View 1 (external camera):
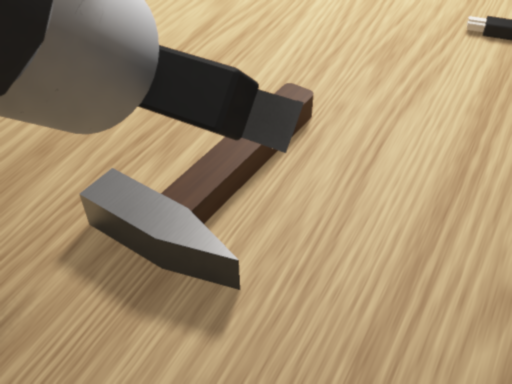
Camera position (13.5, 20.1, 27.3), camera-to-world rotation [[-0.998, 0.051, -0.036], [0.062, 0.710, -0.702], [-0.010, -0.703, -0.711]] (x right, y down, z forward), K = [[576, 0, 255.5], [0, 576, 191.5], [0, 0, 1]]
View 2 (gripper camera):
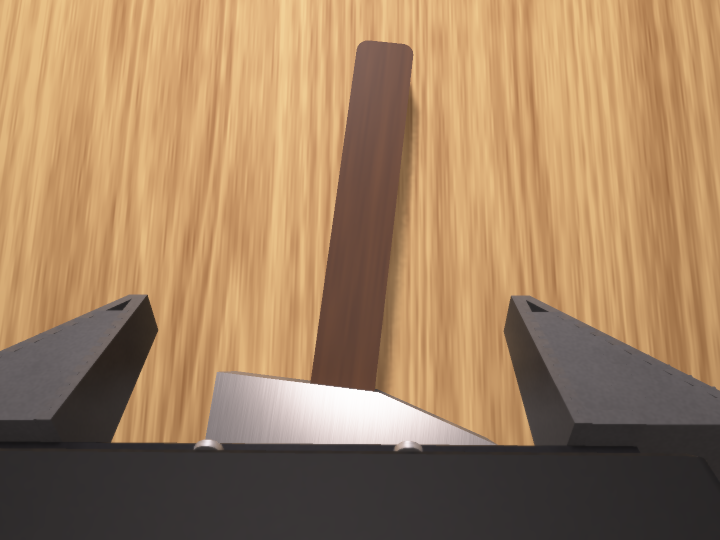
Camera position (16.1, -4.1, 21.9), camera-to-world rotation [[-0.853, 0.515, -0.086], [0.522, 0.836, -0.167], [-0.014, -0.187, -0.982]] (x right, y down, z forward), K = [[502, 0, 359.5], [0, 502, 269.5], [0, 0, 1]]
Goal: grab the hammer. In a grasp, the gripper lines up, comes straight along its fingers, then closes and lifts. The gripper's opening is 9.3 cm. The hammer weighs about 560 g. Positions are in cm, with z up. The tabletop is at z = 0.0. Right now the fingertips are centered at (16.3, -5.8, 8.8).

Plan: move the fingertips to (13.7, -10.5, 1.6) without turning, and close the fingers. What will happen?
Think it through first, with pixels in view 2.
Open fingertips: (226, 204) and (446, 204)
Their height above the table: 1.6 cm
Way in: clear.
The fingers overlap it by 1.3 cm from their tips.
Width at the pads: 2.5 cm
Once gripped, the pads press on it head-on.
Weight: about 560 g
Center of mass: (332, 401)
That's more twist than the pads can resist.
Answer: It swings in the fingers, since they grip too far from its center of mass.
